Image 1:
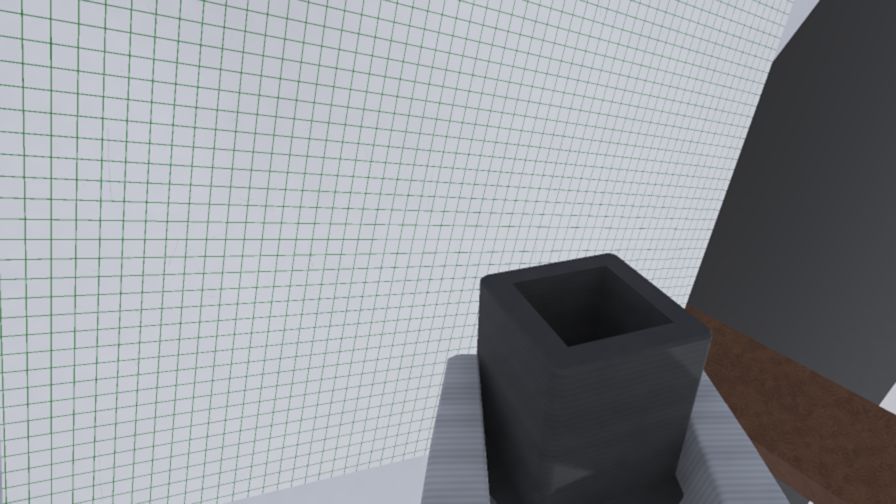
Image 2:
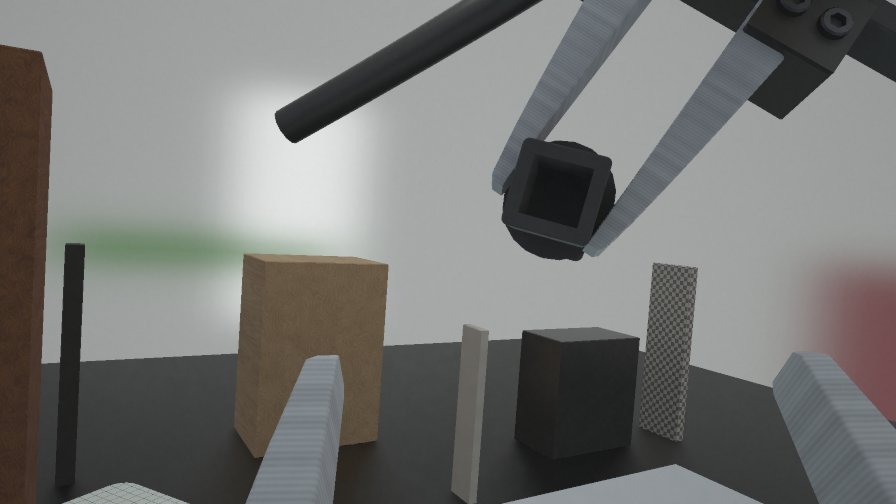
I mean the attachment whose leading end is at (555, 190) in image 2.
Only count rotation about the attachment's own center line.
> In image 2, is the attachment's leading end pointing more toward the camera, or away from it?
toward

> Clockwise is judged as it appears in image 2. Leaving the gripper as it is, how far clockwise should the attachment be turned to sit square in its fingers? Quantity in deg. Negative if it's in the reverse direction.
19

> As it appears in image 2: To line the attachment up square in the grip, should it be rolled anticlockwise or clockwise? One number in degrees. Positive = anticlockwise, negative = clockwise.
-19
